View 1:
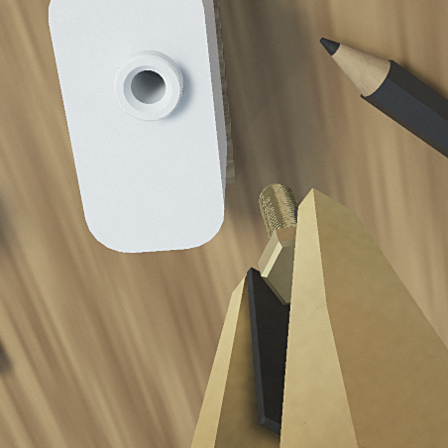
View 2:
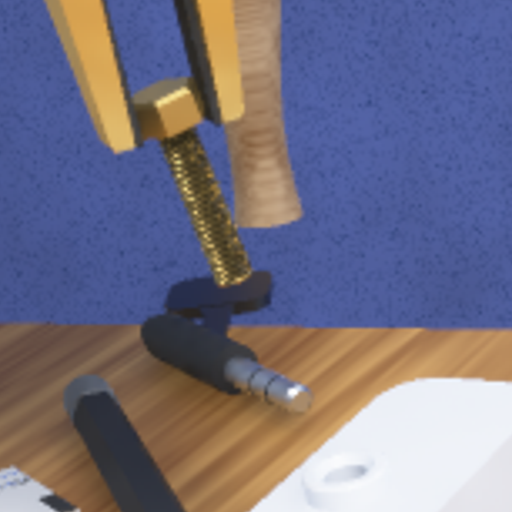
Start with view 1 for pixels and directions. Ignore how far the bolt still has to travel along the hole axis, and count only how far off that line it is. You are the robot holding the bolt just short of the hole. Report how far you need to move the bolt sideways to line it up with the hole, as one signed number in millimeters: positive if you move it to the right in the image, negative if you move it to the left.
-23.8 mm
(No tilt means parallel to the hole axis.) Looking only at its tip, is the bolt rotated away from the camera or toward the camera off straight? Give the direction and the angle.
Away from the camera, 7°
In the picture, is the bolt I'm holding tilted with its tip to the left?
Yes
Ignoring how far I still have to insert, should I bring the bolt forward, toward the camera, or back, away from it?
I should bring it forward.
